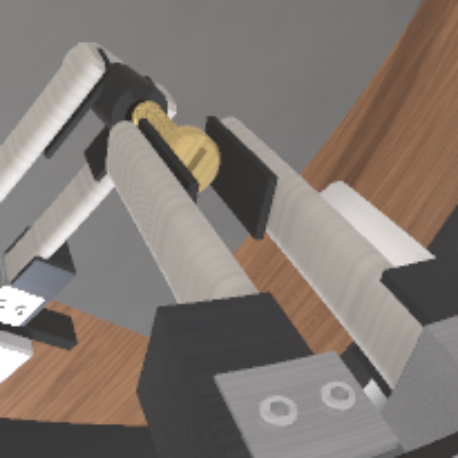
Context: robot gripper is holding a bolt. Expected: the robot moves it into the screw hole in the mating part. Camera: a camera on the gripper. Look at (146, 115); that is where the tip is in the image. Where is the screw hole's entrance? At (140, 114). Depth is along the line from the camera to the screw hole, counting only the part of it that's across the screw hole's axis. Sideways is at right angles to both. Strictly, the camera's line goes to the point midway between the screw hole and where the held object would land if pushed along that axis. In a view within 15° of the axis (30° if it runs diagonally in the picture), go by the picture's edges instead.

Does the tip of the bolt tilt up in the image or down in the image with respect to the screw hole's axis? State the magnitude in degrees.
4.3° up

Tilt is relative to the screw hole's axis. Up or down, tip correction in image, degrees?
Down 4.3°

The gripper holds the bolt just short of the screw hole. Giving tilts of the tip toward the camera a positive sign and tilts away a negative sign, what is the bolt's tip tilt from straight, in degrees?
-6.1°

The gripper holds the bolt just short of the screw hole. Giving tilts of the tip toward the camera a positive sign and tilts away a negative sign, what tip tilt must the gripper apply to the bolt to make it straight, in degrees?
+6.1°

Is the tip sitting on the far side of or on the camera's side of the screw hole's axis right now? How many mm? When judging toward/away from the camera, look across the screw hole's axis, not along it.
1 mm to the camera's side

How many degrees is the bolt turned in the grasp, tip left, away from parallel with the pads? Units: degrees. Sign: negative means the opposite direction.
0.0

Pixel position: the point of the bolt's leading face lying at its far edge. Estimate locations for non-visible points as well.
(155, 123)

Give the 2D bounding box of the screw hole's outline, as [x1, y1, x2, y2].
[125, 99, 154, 130]

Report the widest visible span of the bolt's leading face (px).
30

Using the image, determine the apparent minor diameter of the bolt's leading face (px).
25

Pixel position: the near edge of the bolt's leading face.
(136, 106)

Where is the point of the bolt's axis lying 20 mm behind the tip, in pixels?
(173, 147)

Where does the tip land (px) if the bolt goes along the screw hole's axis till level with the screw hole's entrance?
(140, 110)

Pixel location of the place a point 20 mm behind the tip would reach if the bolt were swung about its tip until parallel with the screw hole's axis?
(183, 147)

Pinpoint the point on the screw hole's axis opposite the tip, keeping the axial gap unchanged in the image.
(145, 119)
